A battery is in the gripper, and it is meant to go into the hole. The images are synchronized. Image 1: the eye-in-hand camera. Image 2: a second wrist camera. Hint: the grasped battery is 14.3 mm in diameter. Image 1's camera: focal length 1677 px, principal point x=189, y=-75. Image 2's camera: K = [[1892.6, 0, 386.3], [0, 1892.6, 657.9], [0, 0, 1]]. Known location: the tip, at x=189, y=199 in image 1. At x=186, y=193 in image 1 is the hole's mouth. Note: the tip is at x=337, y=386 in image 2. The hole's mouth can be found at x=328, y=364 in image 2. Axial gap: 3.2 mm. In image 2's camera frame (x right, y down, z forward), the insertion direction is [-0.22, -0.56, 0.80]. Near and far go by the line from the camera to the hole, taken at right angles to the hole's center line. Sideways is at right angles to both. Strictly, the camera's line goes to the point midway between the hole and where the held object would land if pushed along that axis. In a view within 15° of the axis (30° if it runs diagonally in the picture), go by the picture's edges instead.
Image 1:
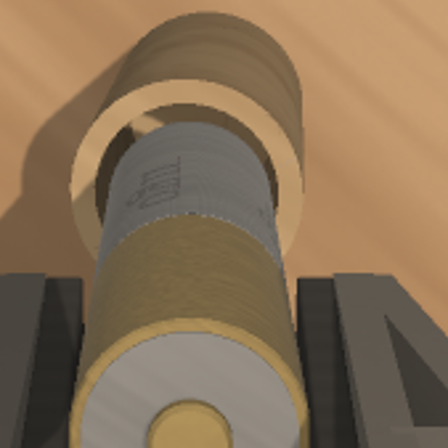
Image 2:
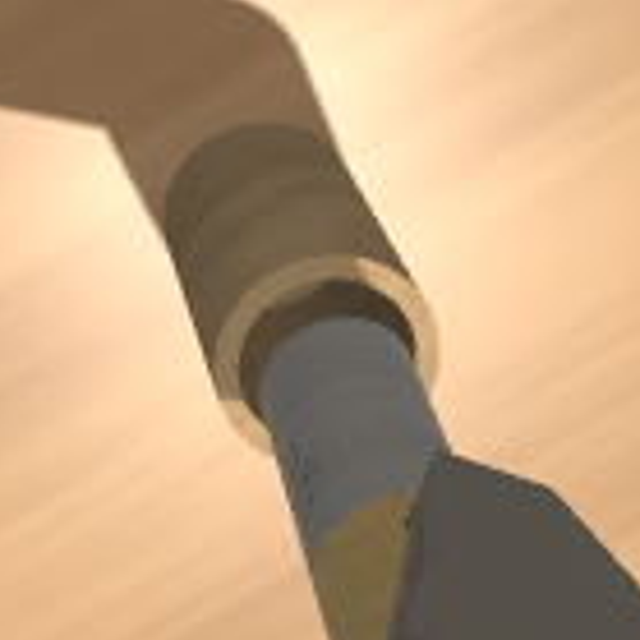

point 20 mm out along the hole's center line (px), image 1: x=168, y=263
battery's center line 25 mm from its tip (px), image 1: x=189, y=294
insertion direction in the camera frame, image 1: [0.07, -0.12, 0.99]
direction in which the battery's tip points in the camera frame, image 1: [0.00, -0.12, 0.99]
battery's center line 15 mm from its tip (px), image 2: x=369, y=475
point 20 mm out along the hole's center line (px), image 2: x=375, y=469
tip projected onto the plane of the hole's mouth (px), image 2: x=330, y=370
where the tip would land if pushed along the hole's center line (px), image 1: x=192, y=189

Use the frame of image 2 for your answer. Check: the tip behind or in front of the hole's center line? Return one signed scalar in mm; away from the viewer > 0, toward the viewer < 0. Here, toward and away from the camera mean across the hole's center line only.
1

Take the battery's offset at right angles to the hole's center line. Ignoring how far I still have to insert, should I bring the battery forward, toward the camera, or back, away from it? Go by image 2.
I should bring it forward.

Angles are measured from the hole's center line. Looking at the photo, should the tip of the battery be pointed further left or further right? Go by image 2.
It should be pointed further left.

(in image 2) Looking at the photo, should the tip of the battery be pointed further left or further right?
It should be pointed further left.

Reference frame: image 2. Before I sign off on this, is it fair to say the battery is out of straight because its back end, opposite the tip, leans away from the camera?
Yes

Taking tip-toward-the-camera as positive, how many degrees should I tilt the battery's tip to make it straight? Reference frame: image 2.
-3 degrees
